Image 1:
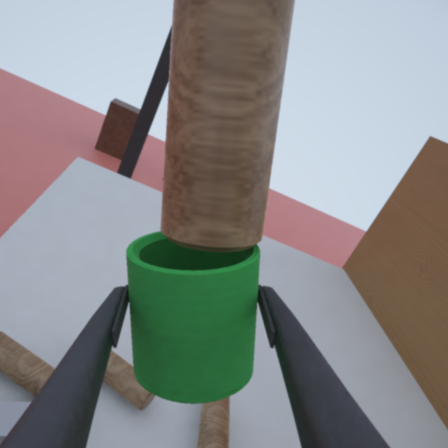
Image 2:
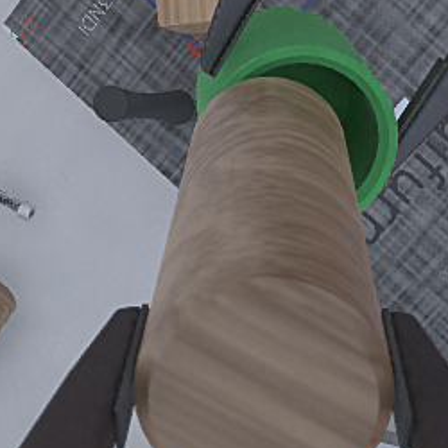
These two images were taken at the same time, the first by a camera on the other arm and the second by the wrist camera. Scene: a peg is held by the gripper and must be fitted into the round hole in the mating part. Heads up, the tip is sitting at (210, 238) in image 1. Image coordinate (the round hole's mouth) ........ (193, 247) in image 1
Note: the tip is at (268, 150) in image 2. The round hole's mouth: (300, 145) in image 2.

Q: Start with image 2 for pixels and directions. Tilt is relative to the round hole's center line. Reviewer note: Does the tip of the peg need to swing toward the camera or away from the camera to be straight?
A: The tip needs to swing 2° toward the camera.
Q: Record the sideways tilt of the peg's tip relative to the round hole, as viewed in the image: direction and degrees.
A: Right, 5°
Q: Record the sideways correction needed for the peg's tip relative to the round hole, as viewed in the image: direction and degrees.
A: Left, 5°
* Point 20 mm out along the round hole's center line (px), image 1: (192, 180)
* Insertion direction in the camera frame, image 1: [0.01, 0.92, 0.40]
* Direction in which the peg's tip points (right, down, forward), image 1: [-0.07, 0.93, 0.35]
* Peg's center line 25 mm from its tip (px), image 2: (267, 192)
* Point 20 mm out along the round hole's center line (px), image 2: (313, 177)
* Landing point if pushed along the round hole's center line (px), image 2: (267, 148)
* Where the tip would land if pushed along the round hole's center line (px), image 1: (210, 242)
